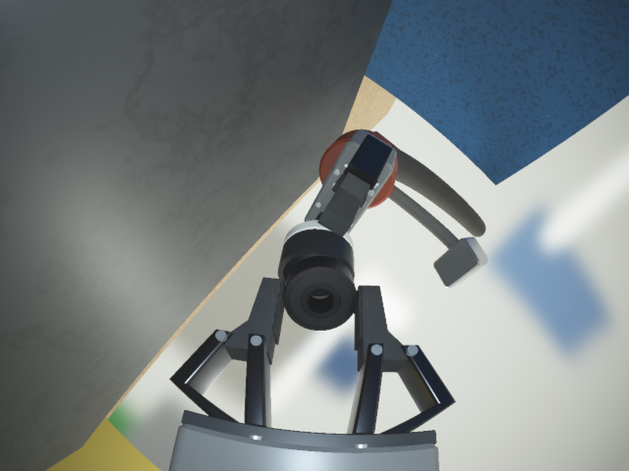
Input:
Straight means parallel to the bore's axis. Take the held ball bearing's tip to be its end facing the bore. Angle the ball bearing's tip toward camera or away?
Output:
toward
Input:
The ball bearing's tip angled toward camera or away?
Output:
away
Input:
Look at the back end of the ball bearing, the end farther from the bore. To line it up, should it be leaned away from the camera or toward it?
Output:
Away
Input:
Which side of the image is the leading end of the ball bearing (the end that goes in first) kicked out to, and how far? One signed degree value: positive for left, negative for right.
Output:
3°
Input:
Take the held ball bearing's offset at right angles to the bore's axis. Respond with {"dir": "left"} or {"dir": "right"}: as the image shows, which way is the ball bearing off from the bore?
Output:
{"dir": "right"}
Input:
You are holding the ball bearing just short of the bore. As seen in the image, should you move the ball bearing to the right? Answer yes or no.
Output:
No
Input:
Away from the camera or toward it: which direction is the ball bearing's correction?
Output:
Away from the camera.
